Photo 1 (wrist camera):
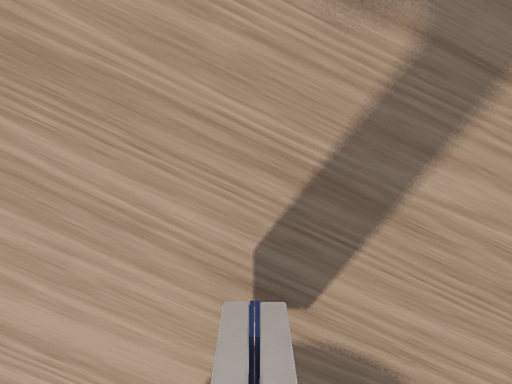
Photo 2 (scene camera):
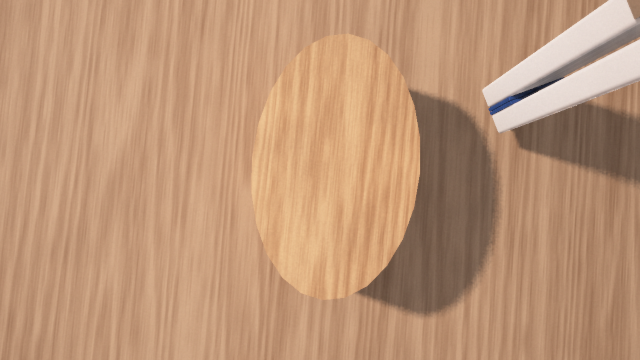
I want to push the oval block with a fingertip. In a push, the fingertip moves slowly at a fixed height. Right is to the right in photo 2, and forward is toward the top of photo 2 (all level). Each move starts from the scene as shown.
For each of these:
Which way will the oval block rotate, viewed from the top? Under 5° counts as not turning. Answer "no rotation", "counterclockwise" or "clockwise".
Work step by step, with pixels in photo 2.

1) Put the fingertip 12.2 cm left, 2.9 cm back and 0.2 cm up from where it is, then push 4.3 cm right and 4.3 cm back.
Center of mass: (334, 169)
Path: (215, 174) to (320, 282)
Looking along the push, its line passes 3.5 cm right of the center of mass.
Pushing on the right turns it counterclockwise.
Answer: counterclockwise

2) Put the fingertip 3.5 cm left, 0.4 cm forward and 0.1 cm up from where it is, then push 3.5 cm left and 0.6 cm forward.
Center of mass: (334, 169)
Path: (428, 93) to (342, 78)
Looking along the push, its line passes 3.8 cm right of the center of mass.
Pushing on the right turns it counterclockwise.
Answer: counterclockwise

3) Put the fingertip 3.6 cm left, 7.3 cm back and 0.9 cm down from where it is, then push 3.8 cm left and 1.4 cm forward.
Center of mass: (334, 169)
Path: (422, 279) to (331, 245)
Looking along the push, its line passes 2.9 cm left of the center of mass.
Pushing on the left turns it clockwise.
Answer: clockwise

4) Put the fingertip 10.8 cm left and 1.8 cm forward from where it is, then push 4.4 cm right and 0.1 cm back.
Center of mass: (334, 169)
Path: (250, 59) to (357, 61)
Looking along the push, its line passes 4.5 cm left of the center of mass.
Pushing on the left turns it clockwise.
Answer: clockwise

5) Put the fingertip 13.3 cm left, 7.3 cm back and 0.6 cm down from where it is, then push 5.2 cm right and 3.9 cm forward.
Center of mass: (334, 169)
Path: (191, 280) to (315, 186)
The line of the push goes through the center of mass.
That leaves almost no lever to turn it.
Answer: no rotation
